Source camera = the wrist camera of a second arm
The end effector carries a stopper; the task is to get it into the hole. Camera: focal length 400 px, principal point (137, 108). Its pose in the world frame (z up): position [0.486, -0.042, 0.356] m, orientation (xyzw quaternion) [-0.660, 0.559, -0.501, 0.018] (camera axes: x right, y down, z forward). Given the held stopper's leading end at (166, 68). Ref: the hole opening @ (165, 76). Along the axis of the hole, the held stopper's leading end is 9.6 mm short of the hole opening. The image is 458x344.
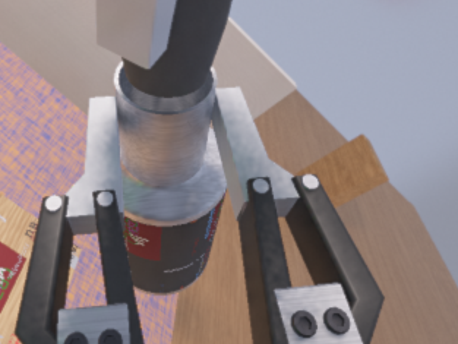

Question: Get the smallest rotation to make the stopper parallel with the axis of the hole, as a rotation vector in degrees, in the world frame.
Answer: [0, -1, 1]
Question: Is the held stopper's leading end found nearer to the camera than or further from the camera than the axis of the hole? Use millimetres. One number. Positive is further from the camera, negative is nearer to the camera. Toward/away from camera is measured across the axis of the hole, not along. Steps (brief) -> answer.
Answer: Leading end at (166, 68), hole at (165, 76)
Gap along the axis ≈ 9.6 mm
Pushed straight in, it lands at (165, 89)
Its miss has a component of 12.9 px nearer to the camera
Scale that way ≈ 1.96 px/mm
Offset = 12.9 / 1.96 = 6.6 mm
Answer: -6.6
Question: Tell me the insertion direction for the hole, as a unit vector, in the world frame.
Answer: [0.00, -0.66, -0.75]
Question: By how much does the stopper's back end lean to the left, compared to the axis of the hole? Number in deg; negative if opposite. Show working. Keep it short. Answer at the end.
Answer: Leading end at (166, 68)
10 mm back along its center line: (167, 43)
If it were straight, that would be at (167, 44)
The difference has a component of 0.1 px to the right
At about 3.25 px/mm, that's 0.1 / 3.25 = 0.0 mm
Its back end leans asin(0.0 / 10) = 0° that way
Answer: 0
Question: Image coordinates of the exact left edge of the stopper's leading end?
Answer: (125, 67)
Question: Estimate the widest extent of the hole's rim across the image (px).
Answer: 95 px
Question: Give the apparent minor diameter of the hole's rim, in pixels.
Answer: 64 px
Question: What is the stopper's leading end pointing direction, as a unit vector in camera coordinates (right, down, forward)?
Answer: [0.02, 0.70, 0.72]
